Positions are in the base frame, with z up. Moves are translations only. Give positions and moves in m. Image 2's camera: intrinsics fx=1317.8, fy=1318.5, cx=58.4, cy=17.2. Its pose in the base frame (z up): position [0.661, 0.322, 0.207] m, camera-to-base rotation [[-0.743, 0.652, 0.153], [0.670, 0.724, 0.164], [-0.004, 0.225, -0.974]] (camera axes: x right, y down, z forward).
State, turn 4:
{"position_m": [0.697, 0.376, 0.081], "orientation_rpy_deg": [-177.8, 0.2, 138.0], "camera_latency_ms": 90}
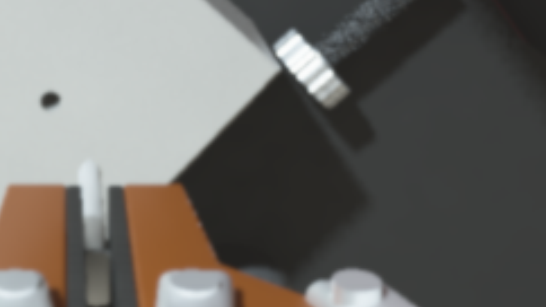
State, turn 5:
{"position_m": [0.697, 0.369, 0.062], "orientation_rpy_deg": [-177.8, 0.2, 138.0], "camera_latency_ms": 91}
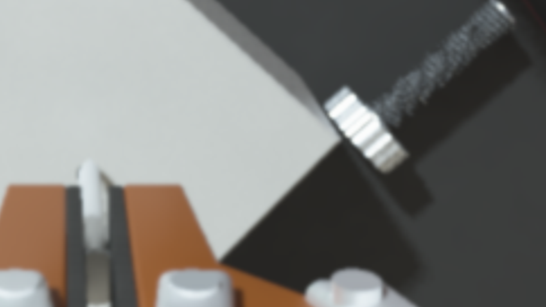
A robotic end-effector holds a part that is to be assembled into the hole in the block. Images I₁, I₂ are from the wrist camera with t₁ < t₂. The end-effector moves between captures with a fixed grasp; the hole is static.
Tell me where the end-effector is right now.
[0.697, 0.369, 0.062]
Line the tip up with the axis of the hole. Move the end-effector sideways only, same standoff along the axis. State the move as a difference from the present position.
[0.002, 0.002, 0.000]
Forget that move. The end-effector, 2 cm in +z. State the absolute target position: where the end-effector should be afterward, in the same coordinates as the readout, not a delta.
[0.697, 0.369, 0.082]
